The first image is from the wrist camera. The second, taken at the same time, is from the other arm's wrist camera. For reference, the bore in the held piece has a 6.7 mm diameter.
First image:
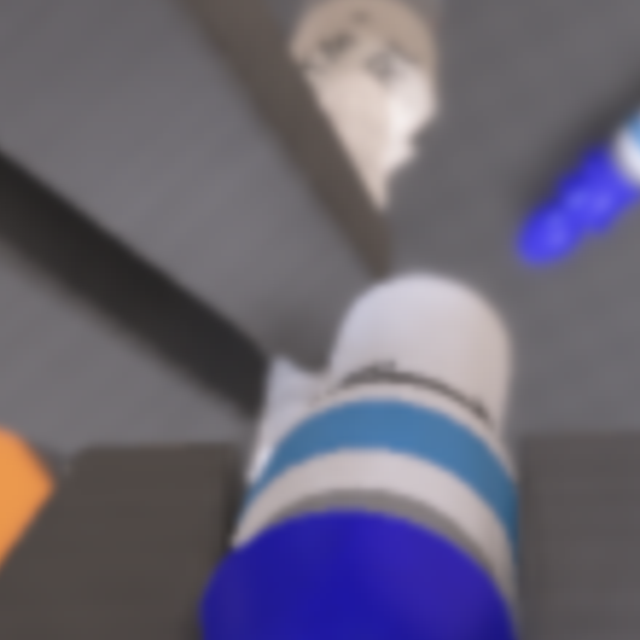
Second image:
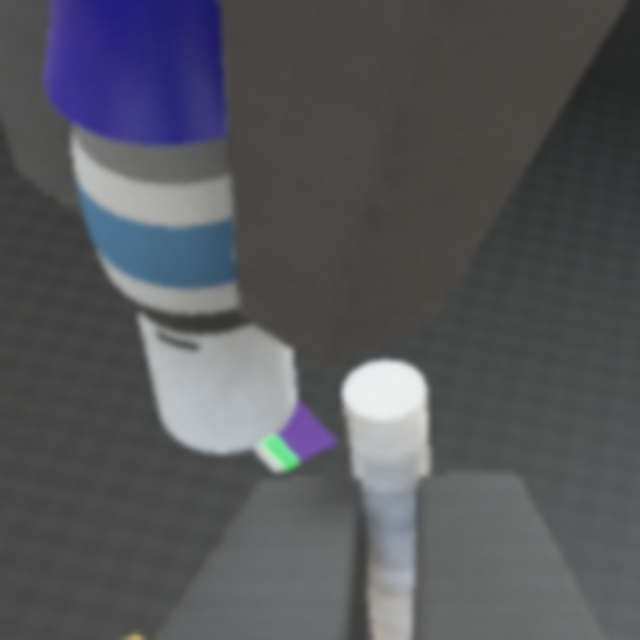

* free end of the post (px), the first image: [303, 482]
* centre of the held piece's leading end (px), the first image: [424, 353]
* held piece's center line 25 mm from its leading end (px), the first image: [372, 578]
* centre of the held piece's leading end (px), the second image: [228, 402]
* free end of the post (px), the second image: [384, 389]
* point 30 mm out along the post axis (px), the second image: [353, 52]
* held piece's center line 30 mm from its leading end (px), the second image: [176, 80]
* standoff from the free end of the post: 0.5 mm
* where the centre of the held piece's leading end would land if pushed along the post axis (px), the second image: [229, 407]
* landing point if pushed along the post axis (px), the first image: [424, 348]
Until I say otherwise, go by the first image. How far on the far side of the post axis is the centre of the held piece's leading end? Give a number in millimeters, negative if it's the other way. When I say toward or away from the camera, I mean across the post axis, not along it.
-10.1
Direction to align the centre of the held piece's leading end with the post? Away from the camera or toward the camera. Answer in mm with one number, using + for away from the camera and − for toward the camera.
10.1
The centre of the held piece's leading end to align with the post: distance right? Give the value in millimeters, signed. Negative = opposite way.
-6.5
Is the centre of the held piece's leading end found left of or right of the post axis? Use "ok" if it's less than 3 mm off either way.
right
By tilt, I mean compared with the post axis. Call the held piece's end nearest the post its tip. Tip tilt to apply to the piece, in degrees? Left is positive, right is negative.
+5°
